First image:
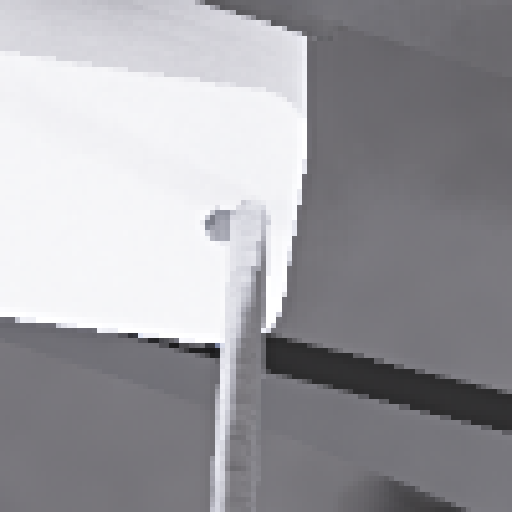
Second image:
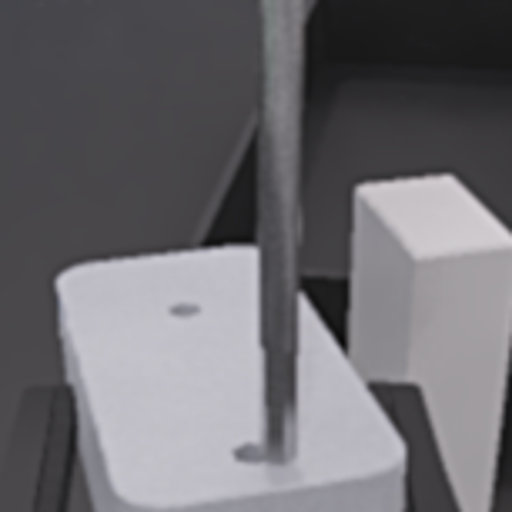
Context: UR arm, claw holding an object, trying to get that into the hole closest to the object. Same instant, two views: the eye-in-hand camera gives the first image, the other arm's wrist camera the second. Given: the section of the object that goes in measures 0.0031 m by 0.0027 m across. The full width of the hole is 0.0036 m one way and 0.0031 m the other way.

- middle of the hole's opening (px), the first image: (224, 226)
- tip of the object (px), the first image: (251, 214)
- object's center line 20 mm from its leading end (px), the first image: (242, 357)
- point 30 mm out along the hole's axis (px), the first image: (214, 458)
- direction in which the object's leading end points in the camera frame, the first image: [-0.02, -0.66, 0.75]
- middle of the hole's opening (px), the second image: (252, 453)
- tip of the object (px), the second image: (278, 457)
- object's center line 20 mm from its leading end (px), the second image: (279, 218)
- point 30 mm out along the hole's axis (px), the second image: (241, 82)
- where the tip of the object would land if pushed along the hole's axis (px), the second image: (278, 462)
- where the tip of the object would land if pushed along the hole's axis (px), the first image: (251, 211)

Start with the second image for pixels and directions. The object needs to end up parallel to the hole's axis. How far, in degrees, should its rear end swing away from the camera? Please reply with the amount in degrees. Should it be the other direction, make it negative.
-1.5

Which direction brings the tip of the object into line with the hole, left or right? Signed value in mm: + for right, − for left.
-2.1

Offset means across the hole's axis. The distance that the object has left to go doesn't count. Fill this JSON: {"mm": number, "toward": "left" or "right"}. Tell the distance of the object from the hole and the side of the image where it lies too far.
{"mm": 2.1, "toward": "right"}

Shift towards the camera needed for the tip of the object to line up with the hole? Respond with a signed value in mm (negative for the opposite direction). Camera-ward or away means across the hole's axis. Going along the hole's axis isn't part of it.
-1.5

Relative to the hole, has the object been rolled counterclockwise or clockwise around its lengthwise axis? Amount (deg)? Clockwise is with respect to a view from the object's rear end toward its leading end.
Can't tell exactly from this view: somewhere between 13.0° clockwise and 19.0° counterclockwise. A closer look or another angle would help.

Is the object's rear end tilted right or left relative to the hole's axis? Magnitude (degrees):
0.9° right
